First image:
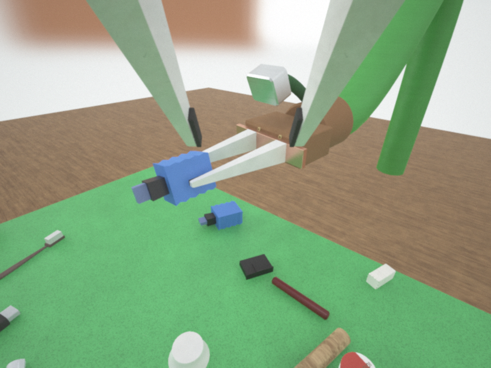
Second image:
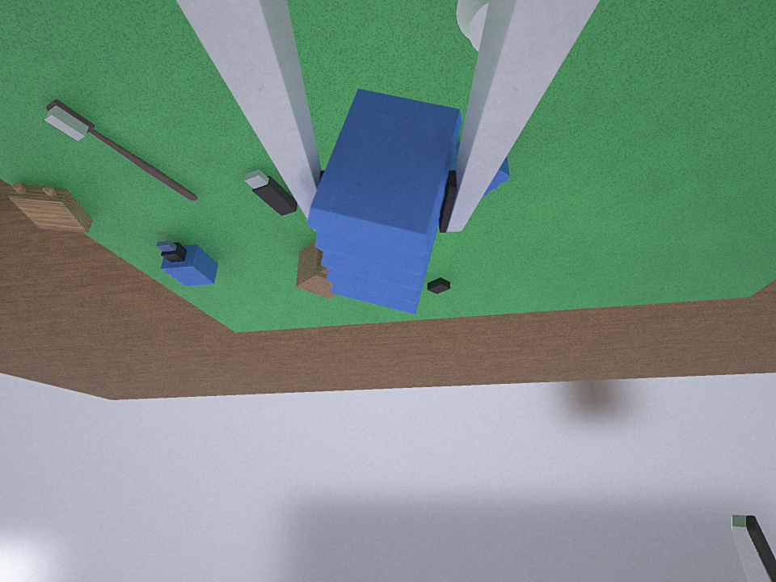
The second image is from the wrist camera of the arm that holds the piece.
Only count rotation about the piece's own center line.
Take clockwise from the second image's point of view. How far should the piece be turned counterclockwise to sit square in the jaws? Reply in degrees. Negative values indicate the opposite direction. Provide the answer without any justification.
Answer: +15
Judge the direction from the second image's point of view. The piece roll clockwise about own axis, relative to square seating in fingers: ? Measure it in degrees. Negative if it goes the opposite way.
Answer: +15
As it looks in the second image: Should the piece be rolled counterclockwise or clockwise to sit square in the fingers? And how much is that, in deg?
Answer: counterclockwise, 15°
